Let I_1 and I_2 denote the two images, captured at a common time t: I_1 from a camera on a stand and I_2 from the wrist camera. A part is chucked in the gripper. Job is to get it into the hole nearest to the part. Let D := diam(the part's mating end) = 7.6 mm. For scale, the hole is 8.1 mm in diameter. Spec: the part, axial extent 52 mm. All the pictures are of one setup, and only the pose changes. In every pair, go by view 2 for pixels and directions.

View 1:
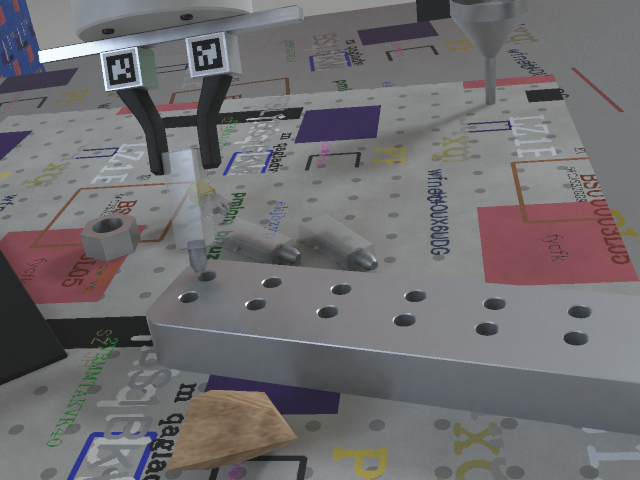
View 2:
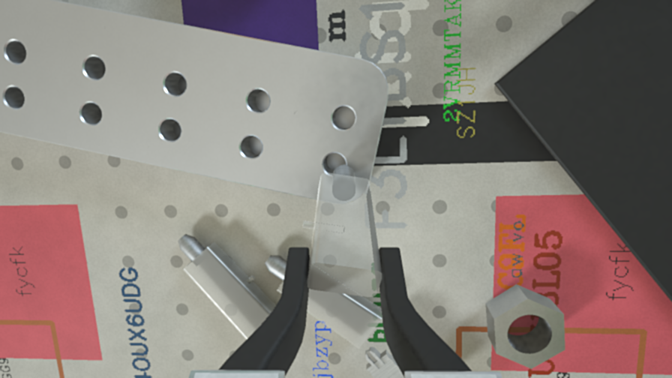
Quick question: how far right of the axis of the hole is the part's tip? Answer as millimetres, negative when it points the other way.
3
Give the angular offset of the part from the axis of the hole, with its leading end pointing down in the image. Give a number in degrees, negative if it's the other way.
-23
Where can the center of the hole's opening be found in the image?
(334, 164)

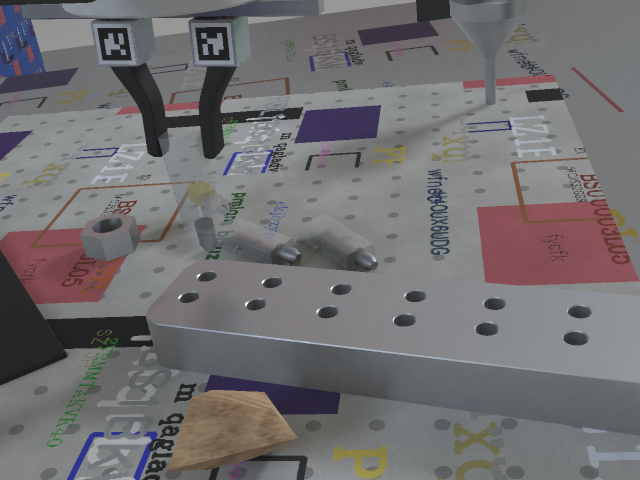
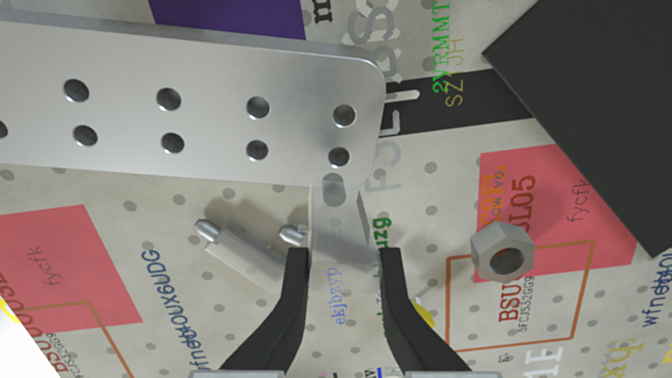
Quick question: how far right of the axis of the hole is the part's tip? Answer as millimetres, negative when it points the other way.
-3
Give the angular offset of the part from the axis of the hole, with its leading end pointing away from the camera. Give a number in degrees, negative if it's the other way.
0
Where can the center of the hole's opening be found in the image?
(339, 157)

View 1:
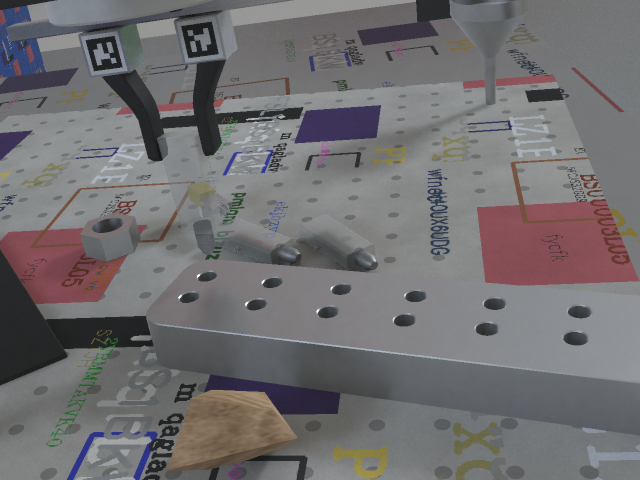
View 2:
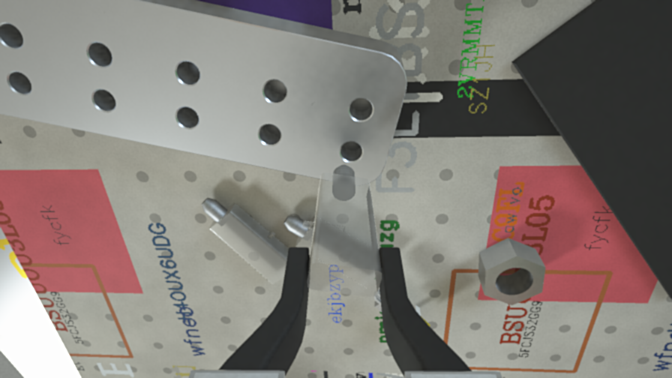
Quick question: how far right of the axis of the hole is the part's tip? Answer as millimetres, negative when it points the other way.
-2
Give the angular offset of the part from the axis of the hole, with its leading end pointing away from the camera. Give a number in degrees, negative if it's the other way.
-4
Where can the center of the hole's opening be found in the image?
(351, 151)

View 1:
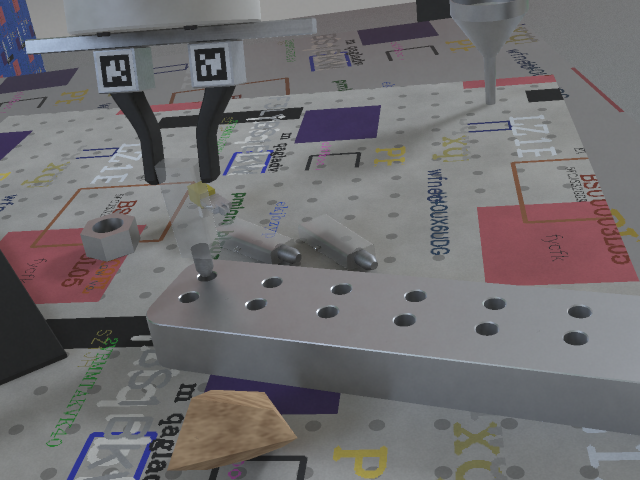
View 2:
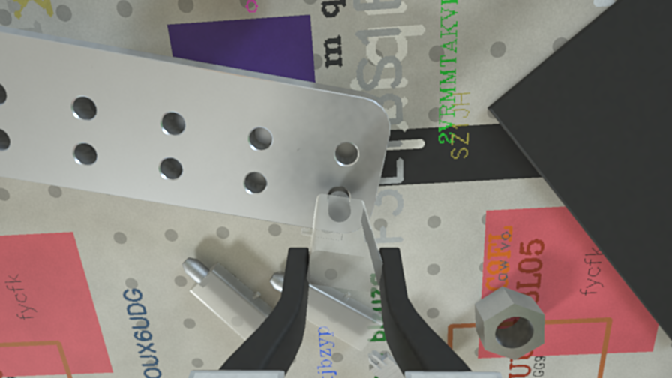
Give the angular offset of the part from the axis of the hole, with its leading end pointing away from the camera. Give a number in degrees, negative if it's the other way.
0
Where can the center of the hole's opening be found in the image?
(338, 197)
